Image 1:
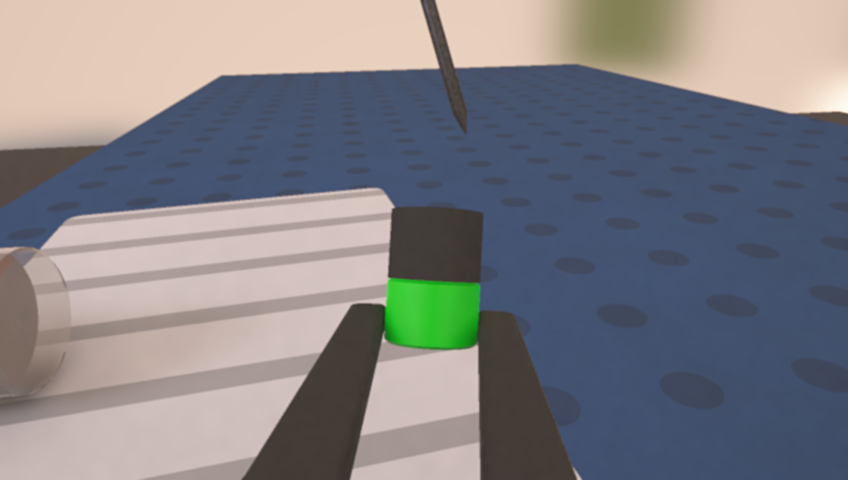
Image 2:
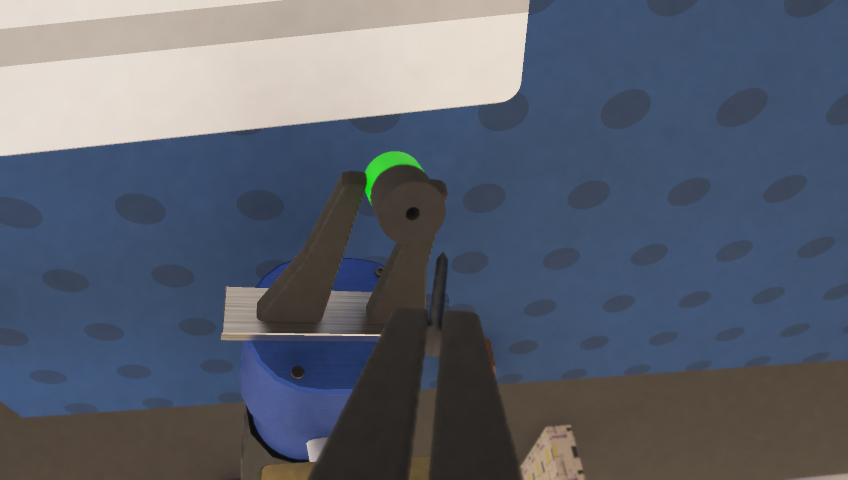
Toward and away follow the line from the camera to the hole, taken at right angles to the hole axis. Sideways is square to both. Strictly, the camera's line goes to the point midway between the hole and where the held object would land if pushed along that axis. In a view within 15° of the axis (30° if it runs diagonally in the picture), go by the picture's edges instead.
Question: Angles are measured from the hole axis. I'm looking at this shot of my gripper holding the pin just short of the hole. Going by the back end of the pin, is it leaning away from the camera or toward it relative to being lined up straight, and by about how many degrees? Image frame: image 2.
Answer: Toward the camera, 9.8°
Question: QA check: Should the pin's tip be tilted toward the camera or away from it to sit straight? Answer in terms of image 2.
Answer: The tip should be tilted 9.8° toward the camera.
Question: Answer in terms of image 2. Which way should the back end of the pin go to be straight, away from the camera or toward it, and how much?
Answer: Away from the camera, 9.8 degrees.
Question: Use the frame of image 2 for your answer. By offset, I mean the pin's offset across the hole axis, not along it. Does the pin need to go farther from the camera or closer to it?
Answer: Closer to the camera, by 5.3 mm.
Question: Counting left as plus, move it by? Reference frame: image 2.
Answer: 1.5 mm
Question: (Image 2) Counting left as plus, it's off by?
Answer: -1.5 mm
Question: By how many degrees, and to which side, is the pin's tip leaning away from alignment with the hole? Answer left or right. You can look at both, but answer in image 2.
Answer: 16.6 degrees, right
